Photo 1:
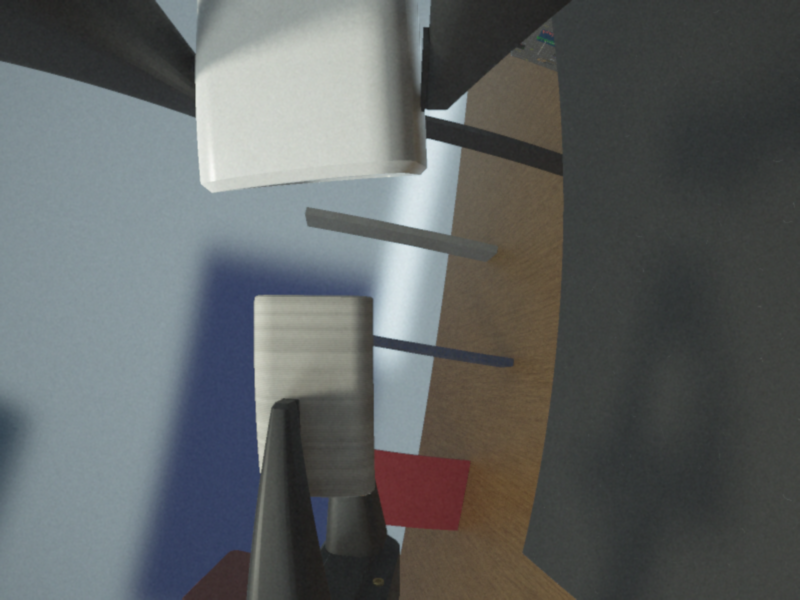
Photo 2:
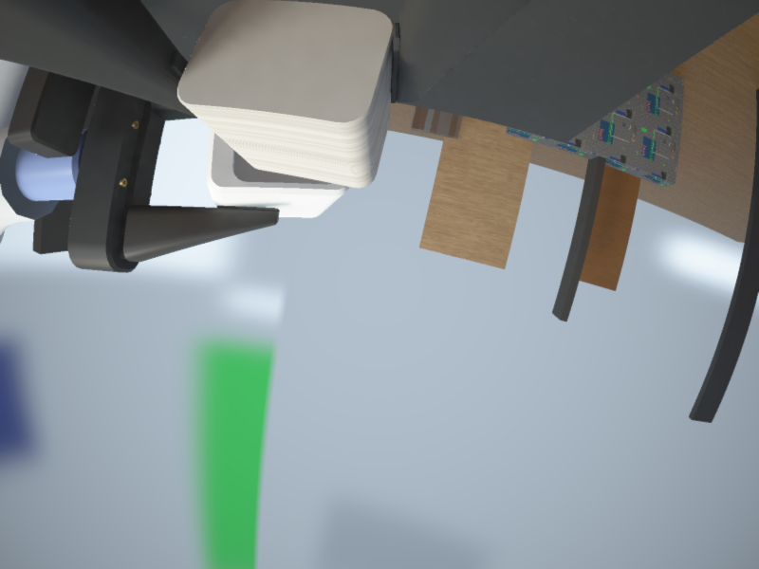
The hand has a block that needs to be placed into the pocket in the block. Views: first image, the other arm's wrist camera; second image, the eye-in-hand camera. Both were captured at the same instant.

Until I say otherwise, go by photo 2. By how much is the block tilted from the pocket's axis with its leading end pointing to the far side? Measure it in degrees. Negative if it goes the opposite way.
8

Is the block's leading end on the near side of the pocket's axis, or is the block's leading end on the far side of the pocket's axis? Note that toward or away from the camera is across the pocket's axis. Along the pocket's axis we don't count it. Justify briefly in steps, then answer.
Photo 2: leading end at (317, 136), pocket at (288, 146)
Photo 1: leading end at (318, 300), pocket at (331, 180)
Let g be the gap along the axis, d the offset away from photo 2's camera, and s the offset to the right in photo 2
s ≈ 9.4 mm
In photo 2 it looks 7.5 mm out along the axis: 0.37 g + 0.93 d - 0.06 s = 7.5
In photo 1 it looks 38.7 mm out along the axis: 1.0 g + 0.01 s = 38.7
Solving: g = 38.6 mm, d = -6.7 mm
=> near side

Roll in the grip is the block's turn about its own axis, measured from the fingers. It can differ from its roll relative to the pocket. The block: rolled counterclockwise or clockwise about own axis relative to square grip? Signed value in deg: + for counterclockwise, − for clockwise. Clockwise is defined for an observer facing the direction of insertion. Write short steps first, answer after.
Across its leading end, its midline runs from (258, 126) to (381, 148)
Square in the fingers, that would run from (255, 141) to (383, 133)
So it's rolled about 14° clockwise
=> -14

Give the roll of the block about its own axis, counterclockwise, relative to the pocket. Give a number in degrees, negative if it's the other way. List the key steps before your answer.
Across its leading end, its midline runs from (258, 126) to (381, 148)
Matched to the pocket, that would run from (255, 141) to (383, 133)
So it's rolled about 14° clockwise
=> -14
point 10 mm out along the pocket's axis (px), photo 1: (333, 213)
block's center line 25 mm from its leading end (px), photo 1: (318, 376)
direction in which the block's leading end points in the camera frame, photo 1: [0.00, -1.00, 0.06]
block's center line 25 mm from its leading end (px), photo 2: (305, 107)
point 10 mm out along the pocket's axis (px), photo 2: (291, 139)
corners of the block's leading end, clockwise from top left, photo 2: (270, 90), (391, 109), (371, 190), (245, 166)
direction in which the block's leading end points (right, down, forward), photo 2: [0.00, -0.01, 1.00]
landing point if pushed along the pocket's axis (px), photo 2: (301, 166)
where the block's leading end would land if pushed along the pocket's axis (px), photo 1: (307, 182)

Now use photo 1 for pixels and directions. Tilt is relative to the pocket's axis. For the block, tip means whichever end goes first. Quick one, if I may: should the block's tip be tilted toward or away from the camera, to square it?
Toward
